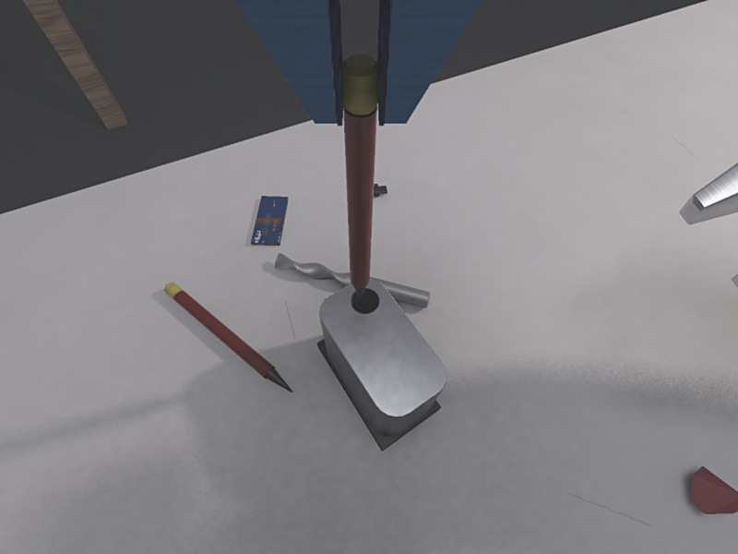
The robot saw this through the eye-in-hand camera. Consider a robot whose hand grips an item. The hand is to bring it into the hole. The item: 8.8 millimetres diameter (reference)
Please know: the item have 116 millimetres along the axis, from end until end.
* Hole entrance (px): [365, 300]
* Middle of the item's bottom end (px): [359, 299]
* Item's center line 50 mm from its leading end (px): [360, 237]
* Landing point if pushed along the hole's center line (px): [359, 305]
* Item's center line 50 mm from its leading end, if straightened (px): [360, 237]

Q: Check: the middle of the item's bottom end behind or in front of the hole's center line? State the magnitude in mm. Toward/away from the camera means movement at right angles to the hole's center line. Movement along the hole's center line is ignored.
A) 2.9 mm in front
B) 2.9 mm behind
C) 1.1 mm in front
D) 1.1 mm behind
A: A

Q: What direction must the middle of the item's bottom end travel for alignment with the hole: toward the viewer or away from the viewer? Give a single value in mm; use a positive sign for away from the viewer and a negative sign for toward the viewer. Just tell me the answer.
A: 2.9
